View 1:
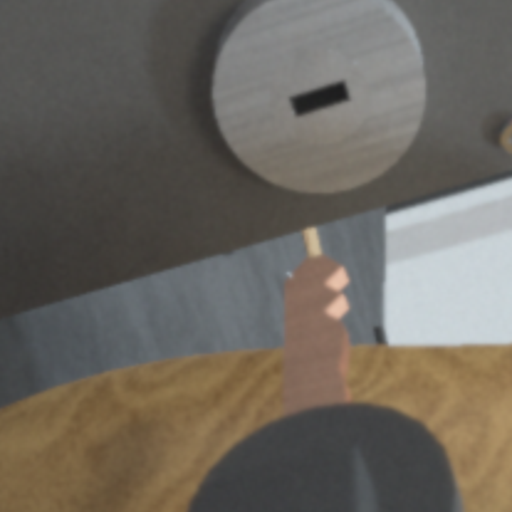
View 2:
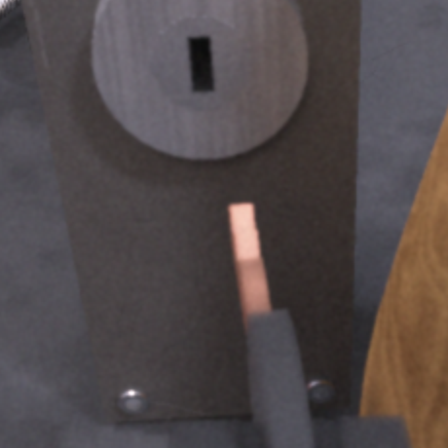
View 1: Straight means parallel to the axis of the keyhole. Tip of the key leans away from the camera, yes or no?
No
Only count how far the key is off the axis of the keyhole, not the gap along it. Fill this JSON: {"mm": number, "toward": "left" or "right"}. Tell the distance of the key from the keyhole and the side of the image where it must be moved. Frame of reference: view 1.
{"mm": 1.0, "toward": "right"}
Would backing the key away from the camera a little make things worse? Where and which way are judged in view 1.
Yes
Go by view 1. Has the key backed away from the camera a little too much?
Yes
